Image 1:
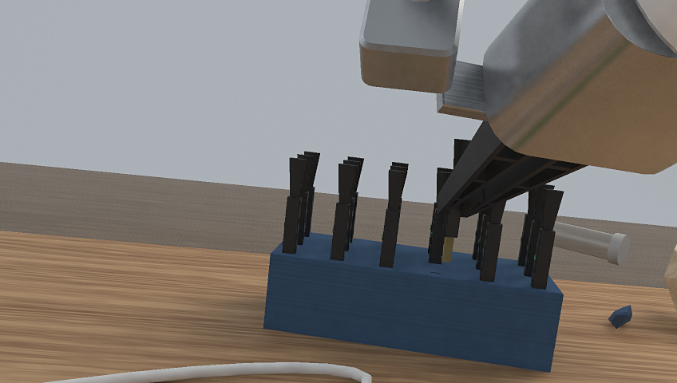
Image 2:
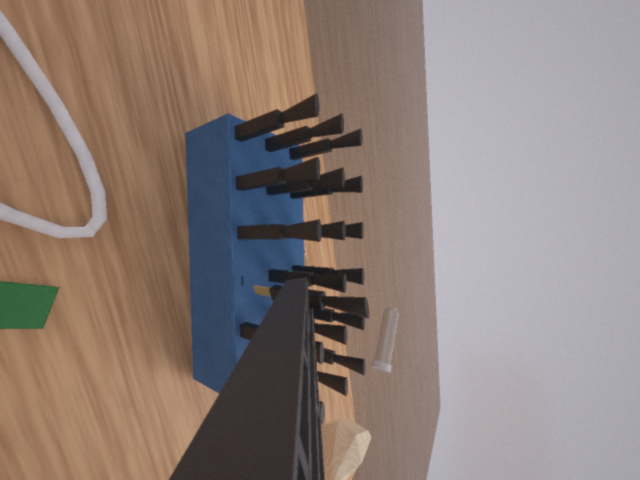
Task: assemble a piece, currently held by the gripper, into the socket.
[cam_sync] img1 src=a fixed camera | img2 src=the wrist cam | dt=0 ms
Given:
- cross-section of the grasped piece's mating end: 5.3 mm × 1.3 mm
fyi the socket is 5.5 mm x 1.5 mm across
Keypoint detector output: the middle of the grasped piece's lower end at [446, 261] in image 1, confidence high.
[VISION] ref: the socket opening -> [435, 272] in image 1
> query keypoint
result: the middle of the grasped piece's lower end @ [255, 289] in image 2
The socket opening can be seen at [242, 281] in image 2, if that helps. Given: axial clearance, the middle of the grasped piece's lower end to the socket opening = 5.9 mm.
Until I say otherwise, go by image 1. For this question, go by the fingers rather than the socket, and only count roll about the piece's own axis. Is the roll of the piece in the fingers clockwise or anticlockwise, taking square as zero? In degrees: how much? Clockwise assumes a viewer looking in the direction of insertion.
Unclear from this view: somewhere between 24.0° clockwise and 6.0° anticlockwise. I'd look again from closer, or from another side.
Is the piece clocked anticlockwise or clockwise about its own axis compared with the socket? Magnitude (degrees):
Hard to tell from this view: somewhere between 5.0° anticlockwise and 35.0° anticlockwise. I'd look again from closer, or from another side.
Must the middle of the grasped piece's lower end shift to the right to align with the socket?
No
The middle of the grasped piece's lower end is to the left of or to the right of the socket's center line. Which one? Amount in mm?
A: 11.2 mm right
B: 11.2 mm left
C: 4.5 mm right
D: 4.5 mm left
C
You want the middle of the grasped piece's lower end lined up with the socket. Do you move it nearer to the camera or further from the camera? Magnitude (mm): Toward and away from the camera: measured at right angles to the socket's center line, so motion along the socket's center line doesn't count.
4.3 mm nearer
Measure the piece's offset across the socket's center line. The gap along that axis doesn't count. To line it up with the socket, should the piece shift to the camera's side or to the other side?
the camera's side
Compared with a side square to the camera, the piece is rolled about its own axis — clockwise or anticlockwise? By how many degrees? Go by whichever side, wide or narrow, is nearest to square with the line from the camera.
Unclear from this view: probably between 18.0° anticlockwise and 65.0° anticlockwise. I'd look again from closer, or from another side.
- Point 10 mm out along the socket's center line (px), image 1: [438, 254]
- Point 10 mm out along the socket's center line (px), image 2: [254, 282]
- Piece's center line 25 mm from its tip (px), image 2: [289, 295]
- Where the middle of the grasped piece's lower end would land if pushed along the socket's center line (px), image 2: [248, 288]
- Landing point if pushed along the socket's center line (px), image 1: [444, 272]
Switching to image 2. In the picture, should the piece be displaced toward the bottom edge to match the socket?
No
